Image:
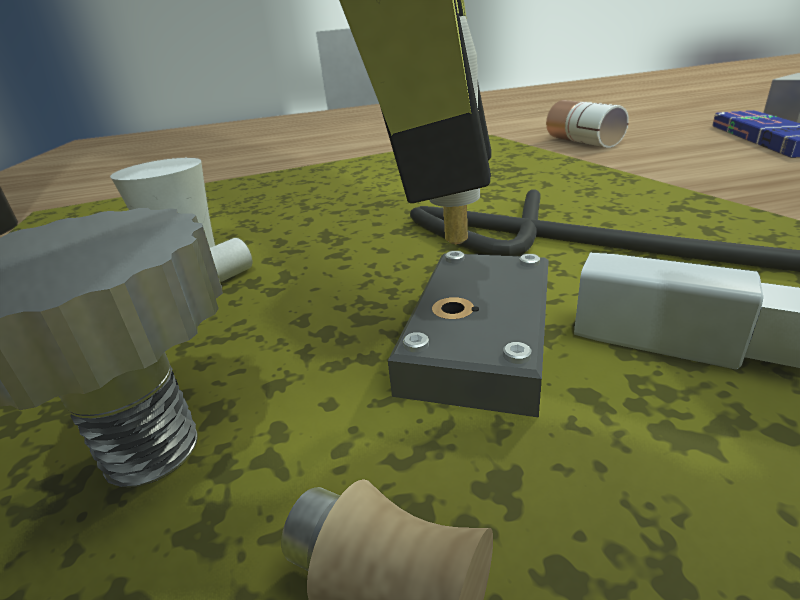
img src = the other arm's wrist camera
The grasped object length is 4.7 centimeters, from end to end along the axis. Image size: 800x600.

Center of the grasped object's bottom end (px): (456, 240)
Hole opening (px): (452, 307)
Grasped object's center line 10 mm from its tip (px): (454, 201)
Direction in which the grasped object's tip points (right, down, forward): [0.11, 0.85, 0.51]
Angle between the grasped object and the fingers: 10.6 deg
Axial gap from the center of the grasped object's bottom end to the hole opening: 19 mm
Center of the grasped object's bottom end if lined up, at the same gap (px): (450, 241)
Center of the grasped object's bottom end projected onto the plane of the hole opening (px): (458, 307)

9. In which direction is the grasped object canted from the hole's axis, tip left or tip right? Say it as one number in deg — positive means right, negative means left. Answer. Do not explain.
1.2

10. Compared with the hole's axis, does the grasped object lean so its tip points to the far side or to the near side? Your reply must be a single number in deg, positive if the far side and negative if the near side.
1.8
